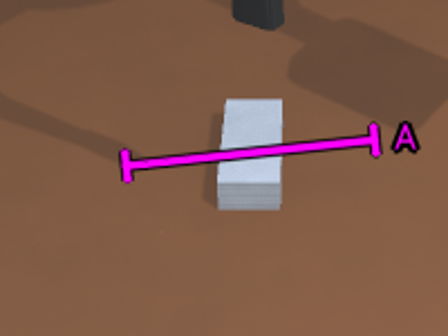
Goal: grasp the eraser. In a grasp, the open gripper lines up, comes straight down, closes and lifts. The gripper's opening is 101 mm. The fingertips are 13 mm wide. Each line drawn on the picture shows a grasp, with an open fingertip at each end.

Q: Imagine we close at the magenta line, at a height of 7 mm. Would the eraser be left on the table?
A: No
